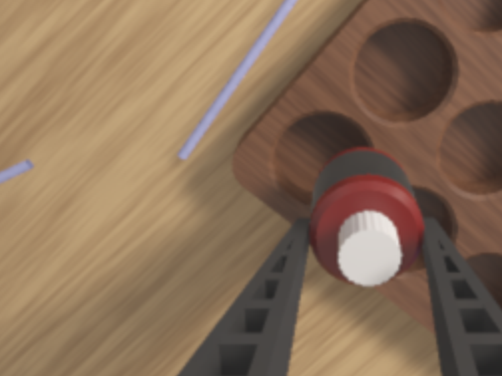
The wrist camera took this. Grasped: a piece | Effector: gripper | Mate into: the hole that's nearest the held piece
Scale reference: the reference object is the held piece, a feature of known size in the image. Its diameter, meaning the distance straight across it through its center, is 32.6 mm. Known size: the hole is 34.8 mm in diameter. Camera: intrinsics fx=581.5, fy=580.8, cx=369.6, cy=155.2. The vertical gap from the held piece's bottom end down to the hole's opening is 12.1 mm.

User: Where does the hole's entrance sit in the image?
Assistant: [322, 163]

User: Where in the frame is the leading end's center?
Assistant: [361, 191]

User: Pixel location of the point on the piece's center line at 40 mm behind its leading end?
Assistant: [368, 243]

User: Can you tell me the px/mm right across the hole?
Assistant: 2.8

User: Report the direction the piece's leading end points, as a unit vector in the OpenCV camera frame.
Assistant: [-0.06, -0.30, 0.95]

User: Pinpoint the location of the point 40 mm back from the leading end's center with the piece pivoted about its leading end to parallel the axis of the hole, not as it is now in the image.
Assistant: [375, 243]

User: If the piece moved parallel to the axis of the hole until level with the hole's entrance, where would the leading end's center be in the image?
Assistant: [358, 179]

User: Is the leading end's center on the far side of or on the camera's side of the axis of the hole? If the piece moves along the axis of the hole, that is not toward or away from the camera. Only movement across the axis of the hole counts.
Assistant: far side

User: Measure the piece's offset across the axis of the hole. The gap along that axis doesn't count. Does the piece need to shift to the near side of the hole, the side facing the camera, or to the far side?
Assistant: near

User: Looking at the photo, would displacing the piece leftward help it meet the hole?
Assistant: Yes

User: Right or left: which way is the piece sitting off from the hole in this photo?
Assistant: right
